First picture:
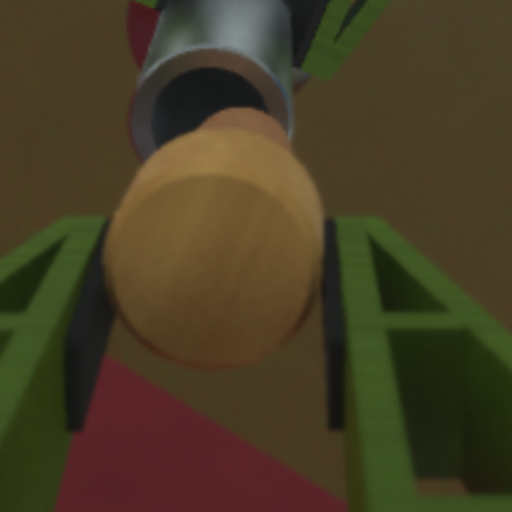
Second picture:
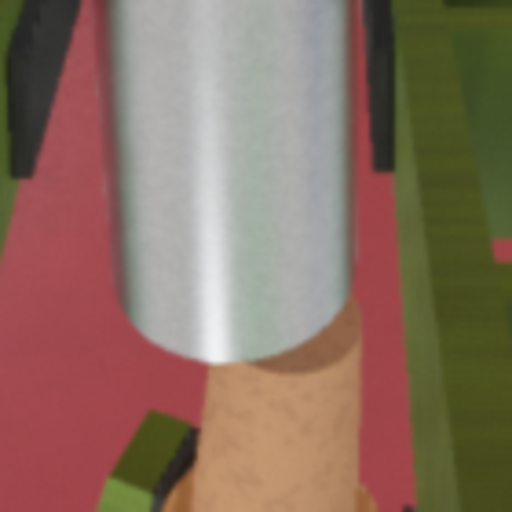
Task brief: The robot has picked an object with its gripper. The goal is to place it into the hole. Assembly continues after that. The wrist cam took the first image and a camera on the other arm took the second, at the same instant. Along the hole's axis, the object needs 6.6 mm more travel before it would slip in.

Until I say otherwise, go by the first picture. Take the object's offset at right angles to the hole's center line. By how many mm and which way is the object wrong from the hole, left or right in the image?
4 mm right
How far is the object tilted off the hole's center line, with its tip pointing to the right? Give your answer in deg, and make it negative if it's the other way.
3
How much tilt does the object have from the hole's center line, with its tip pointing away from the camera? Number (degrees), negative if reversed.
6
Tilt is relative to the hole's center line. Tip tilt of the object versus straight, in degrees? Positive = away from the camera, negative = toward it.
+6°
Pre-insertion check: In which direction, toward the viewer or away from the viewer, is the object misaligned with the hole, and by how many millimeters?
Away from the viewer, 1 mm
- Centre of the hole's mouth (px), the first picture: (210, 124)
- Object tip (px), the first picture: (241, 157)
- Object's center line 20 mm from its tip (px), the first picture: (227, 210)
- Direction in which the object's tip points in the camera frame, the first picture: [0.01, -0.16, 0.99]
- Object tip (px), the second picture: (289, 317)
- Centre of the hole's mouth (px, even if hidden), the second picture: (235, 261)
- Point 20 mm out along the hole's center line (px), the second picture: (240, 428)
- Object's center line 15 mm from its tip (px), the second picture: (278, 451)
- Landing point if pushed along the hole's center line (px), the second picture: (288, 260)
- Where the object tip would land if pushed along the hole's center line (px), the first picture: (243, 137)
